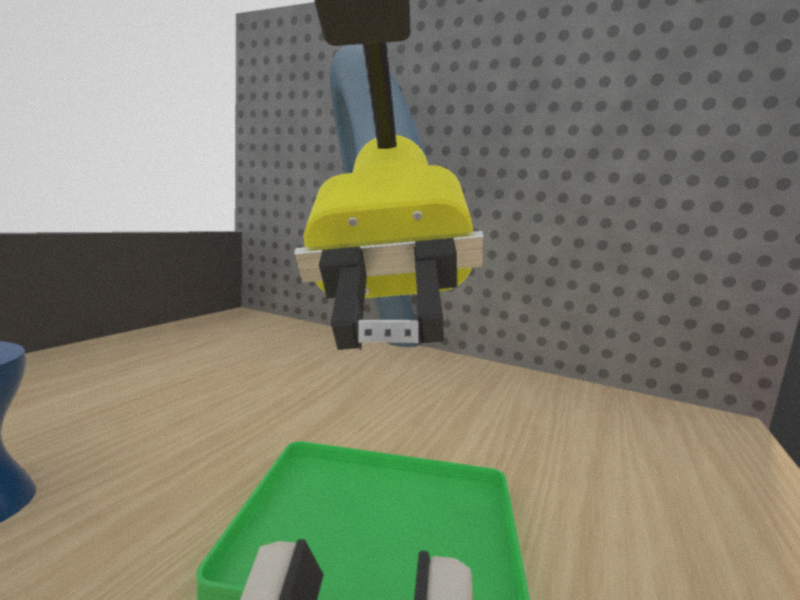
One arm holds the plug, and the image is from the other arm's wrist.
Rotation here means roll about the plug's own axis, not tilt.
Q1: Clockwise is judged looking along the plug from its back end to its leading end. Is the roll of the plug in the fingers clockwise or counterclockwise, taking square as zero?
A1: counterclockwise
